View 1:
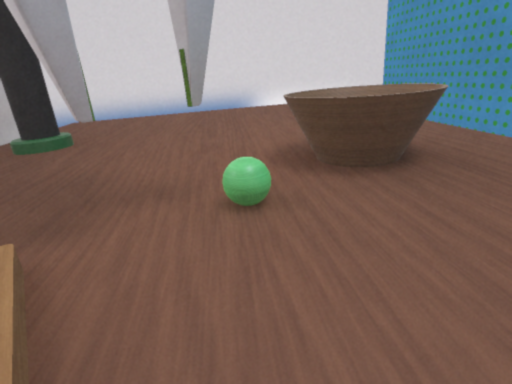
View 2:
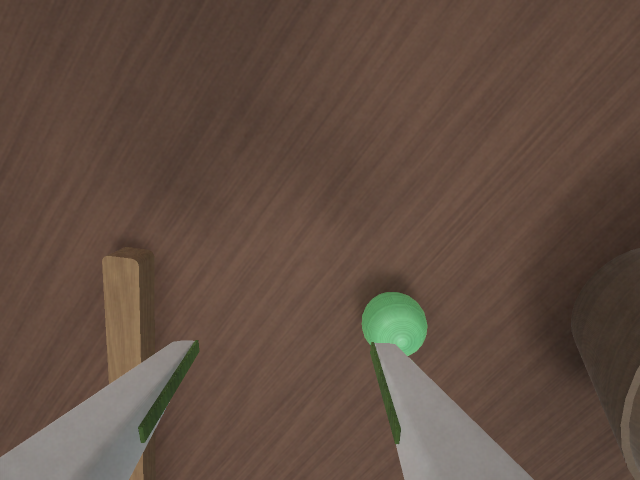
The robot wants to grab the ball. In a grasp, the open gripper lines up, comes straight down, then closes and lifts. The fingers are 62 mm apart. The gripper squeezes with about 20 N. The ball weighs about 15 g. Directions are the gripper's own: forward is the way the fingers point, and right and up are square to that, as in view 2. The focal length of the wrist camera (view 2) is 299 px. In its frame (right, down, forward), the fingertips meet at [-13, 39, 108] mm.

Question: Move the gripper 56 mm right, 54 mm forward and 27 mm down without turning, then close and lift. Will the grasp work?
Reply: Yes.
